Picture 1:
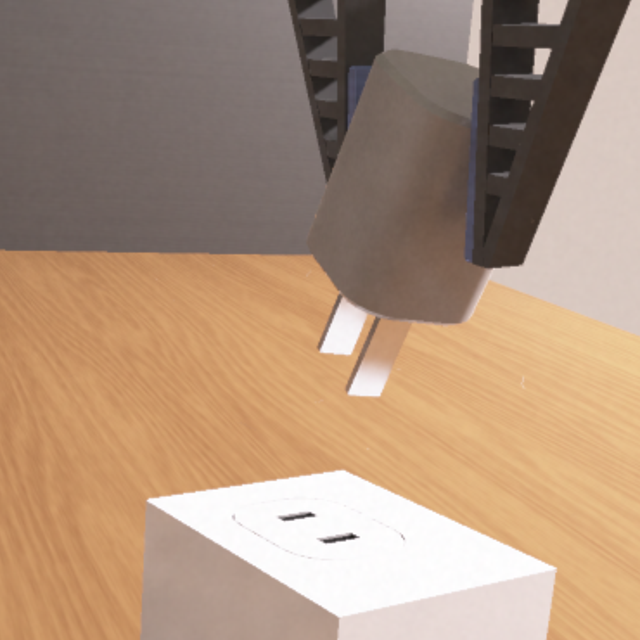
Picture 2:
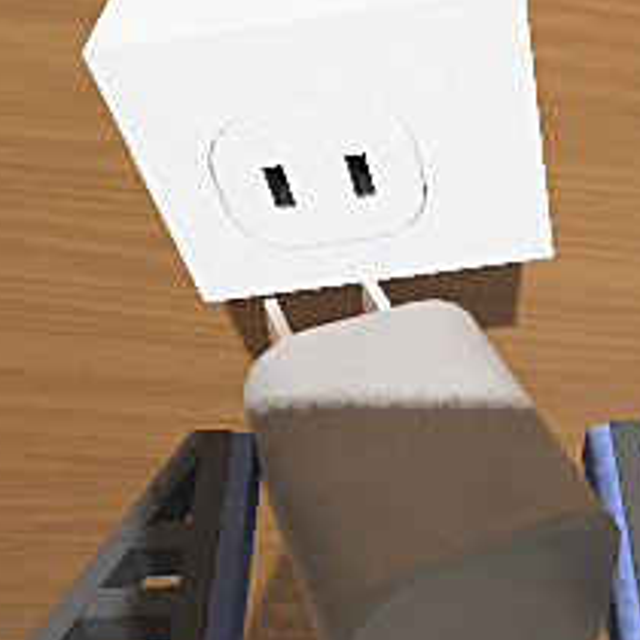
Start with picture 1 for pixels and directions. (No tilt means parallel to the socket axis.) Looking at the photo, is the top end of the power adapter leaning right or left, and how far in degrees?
Right, 16°
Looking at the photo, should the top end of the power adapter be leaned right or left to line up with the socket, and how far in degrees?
Left, 16°
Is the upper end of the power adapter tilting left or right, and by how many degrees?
Right, 16 degrees
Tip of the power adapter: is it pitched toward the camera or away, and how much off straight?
Away, 16°
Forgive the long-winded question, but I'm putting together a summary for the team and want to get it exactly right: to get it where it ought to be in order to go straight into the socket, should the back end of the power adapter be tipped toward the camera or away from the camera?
Away
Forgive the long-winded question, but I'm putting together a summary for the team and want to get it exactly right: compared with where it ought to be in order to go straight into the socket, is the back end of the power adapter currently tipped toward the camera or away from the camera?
Toward
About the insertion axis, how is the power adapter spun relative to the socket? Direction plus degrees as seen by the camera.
CW 10°
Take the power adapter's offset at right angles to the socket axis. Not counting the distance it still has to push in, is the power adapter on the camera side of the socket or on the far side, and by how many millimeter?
On the camera side, 1.4 mm.
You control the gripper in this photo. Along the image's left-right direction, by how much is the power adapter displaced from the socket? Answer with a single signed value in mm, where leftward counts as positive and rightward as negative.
-2.9 mm
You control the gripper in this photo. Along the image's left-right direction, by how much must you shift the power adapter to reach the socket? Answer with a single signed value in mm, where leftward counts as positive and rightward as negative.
+2.9 mm
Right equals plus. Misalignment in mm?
2.9 mm
